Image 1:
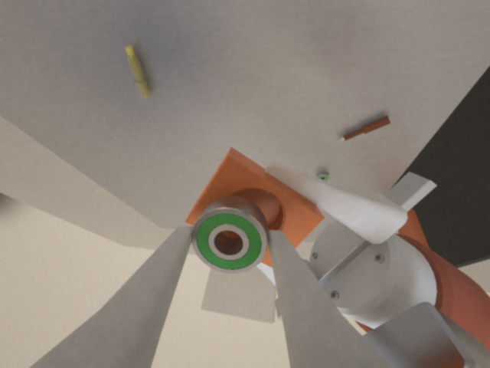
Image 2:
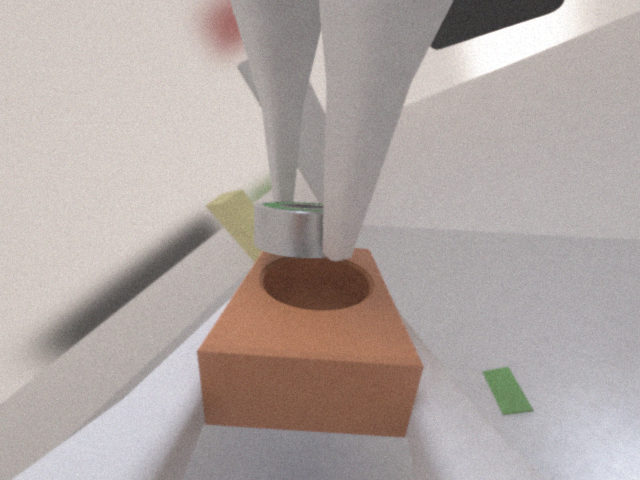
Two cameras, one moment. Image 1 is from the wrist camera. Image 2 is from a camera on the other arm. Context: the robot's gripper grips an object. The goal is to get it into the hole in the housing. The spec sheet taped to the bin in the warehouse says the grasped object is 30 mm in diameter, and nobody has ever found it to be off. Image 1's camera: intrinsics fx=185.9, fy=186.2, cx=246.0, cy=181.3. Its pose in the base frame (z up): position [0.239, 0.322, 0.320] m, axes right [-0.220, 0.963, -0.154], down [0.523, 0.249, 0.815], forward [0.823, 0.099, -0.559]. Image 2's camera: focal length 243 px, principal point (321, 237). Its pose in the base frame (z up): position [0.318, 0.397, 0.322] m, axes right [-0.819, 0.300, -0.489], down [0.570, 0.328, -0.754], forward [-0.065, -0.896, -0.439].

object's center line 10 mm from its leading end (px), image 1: (229, 241)
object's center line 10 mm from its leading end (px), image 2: (306, 210)
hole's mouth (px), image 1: (251, 218)
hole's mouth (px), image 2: (317, 275)

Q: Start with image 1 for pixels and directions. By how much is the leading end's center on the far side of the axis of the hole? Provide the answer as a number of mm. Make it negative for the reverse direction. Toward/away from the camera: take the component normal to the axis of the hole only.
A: 0.0
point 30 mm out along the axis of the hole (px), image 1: (254, 269)
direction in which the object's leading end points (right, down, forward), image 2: [-0.06, 0.97, 0.21]
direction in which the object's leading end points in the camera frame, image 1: [0.10, -0.32, 0.94]
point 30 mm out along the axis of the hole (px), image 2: (325, 167)
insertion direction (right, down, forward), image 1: [0.00, -0.37, 0.93]

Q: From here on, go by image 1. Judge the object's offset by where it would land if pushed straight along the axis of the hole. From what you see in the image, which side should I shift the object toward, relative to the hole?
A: The right

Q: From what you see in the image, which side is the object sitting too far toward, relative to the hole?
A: The left

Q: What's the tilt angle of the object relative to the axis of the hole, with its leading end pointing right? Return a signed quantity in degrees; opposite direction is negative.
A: 6

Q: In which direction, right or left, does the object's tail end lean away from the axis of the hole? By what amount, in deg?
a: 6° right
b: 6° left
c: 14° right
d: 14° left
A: b
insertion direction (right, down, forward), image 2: [-0.07, 0.94, 0.32]
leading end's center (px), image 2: (305, 243)
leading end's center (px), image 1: (233, 227)

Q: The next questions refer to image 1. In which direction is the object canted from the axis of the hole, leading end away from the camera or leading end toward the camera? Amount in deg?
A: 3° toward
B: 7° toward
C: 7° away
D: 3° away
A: D

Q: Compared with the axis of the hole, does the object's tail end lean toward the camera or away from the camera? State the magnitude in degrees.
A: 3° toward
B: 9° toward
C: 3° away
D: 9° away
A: A
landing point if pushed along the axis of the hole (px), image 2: (303, 264)
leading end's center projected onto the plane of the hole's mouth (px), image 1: (234, 218)
